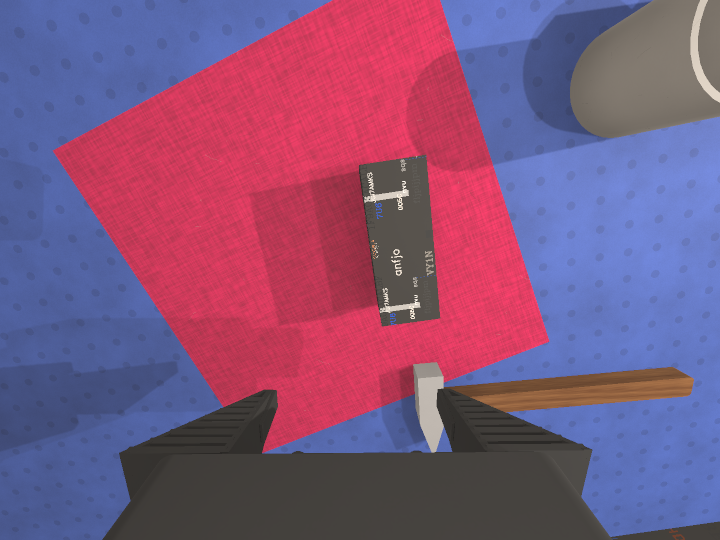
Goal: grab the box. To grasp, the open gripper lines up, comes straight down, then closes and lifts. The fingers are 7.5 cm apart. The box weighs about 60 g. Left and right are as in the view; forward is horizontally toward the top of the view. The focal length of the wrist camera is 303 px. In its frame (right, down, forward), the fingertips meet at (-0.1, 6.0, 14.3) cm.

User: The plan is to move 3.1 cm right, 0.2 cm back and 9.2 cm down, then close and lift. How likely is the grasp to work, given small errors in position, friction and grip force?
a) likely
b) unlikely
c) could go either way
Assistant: c
